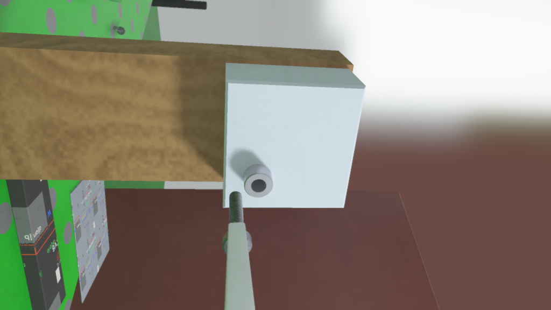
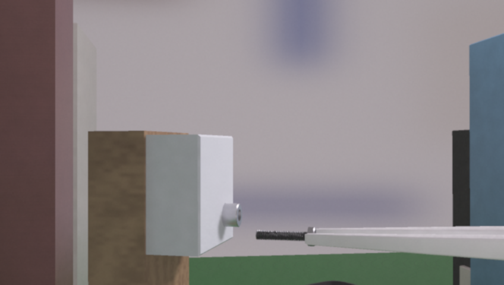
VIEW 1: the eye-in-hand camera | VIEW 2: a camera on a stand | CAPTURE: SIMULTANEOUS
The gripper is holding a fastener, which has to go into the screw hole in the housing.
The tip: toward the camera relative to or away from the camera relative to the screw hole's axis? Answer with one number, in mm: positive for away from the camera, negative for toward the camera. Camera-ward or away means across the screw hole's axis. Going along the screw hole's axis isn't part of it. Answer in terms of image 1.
-2.0
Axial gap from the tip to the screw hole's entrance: 9.2 mm
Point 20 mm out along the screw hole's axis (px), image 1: [262, 214]
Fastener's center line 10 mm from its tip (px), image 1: [236, 211]
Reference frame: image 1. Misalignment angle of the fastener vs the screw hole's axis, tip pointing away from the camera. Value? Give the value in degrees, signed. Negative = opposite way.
0
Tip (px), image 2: [256, 234]
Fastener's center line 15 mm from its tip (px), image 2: [285, 235]
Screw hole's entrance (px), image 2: [239, 215]
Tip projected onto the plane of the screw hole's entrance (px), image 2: [239, 234]
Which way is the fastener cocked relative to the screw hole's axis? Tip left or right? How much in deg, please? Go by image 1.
0°
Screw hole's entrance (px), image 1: [258, 185]
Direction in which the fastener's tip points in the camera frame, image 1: [-0.11, -0.46, 0.88]
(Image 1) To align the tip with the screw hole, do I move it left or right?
Right
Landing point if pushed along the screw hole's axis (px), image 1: [235, 183]
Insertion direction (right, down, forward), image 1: [-0.11, -0.46, 0.88]
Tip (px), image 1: [235, 196]
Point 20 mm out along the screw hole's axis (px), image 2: [277, 216]
